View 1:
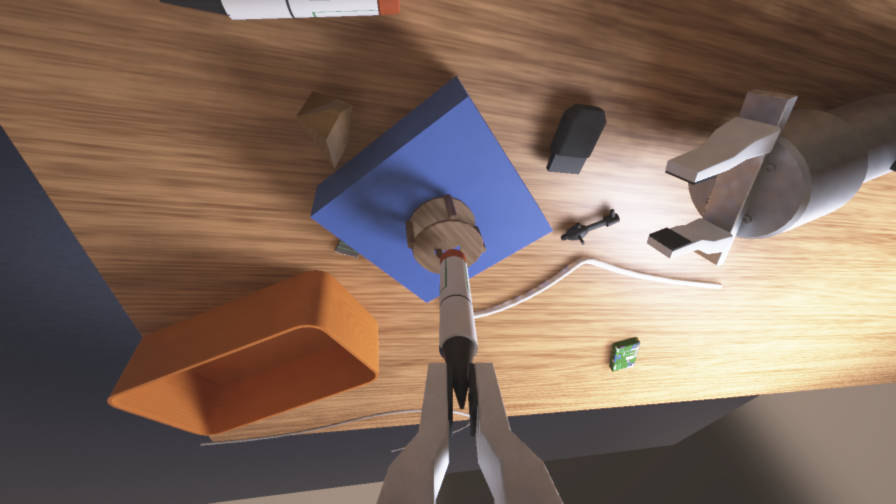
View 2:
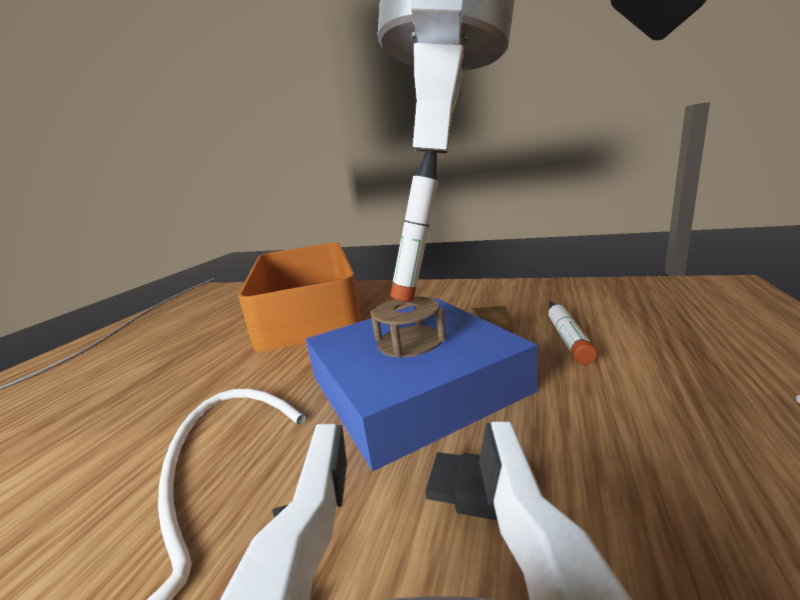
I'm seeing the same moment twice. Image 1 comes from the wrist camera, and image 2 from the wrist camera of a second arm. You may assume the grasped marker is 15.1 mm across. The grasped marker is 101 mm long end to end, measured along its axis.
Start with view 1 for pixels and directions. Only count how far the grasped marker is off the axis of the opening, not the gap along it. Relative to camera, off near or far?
Far
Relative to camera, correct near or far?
Near
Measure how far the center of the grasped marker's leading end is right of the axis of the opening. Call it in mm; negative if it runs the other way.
1.9
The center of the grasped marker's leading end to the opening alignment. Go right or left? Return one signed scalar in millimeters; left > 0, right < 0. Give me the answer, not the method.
1.9
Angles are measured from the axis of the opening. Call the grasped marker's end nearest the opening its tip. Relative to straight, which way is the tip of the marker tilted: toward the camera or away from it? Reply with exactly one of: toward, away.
away
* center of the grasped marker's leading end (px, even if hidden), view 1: (453, 259)
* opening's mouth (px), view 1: (447, 250)
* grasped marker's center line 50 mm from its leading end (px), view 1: (456, 311)
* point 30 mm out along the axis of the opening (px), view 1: (456, 288)
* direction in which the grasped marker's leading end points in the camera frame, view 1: [-0.02, -0.45, 0.89]
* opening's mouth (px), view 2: (405, 307)
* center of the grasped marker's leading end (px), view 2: (401, 298)
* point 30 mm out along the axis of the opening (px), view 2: (400, 262)
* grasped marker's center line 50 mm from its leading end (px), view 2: (417, 219)
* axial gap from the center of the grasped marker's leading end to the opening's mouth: 7.1 mm
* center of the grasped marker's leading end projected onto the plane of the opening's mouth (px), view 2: (403, 309)
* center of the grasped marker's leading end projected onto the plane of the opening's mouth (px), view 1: (451, 251)
